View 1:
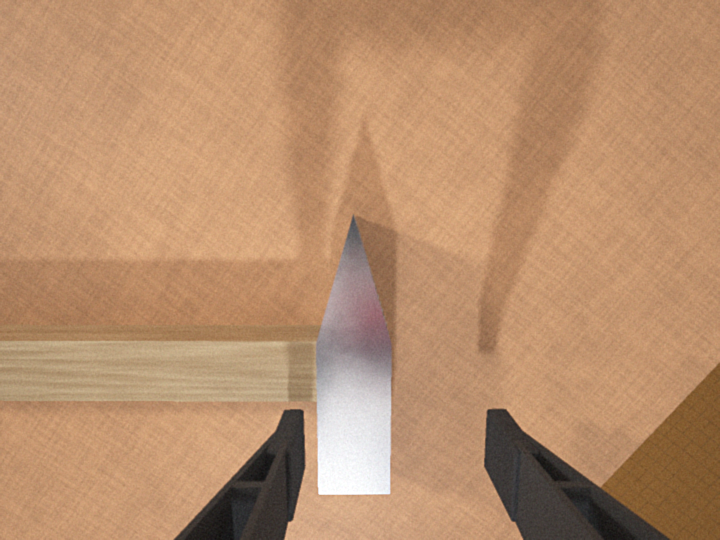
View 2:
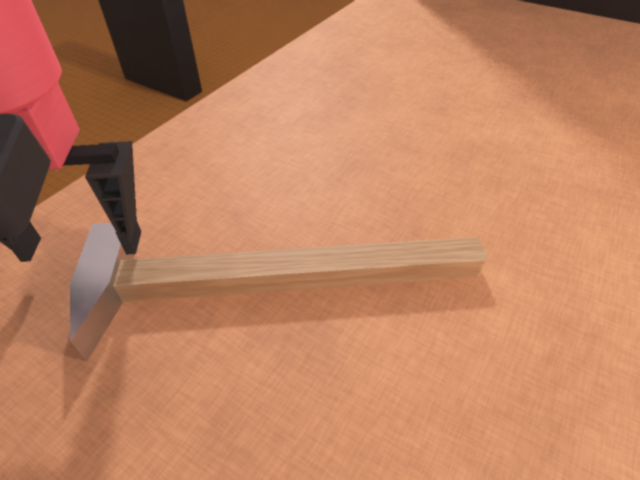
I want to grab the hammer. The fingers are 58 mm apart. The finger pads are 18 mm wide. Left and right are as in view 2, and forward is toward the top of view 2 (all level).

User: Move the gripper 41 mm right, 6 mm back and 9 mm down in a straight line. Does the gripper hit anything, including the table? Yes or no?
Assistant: Yes
